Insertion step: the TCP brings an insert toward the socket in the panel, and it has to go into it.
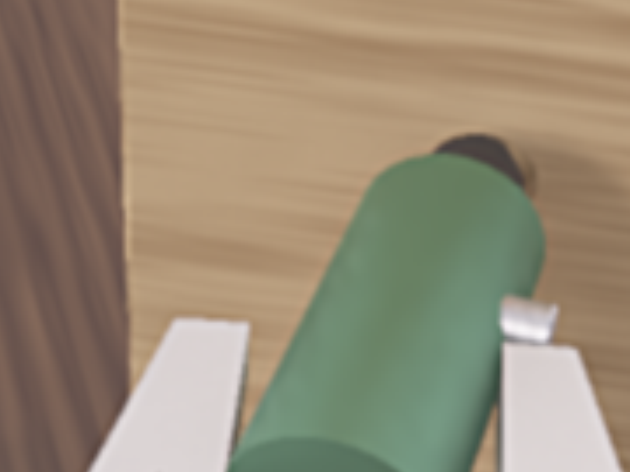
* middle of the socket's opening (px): (480, 179)
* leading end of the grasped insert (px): (483, 159)
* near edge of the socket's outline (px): (487, 133)
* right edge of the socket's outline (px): (537, 188)
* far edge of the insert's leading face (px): (479, 184)
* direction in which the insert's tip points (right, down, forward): [0.23, -0.55, 0.80]
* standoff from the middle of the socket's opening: 2.0 mm
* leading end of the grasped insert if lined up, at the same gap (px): (477, 196)
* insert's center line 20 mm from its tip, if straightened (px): (450, 360)
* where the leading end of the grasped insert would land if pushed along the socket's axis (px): (486, 142)
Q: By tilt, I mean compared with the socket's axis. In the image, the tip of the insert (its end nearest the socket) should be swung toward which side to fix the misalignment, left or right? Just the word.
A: left
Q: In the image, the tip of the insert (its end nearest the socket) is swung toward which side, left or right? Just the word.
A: right
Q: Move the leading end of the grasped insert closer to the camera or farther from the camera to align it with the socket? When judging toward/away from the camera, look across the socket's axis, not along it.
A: farther
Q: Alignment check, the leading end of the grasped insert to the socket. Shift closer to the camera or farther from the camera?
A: farther
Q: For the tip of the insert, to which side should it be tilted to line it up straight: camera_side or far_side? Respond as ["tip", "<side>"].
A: ["tip", "camera_side"]
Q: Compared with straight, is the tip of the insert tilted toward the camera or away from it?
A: The tip is tilted 3° away from the camera.
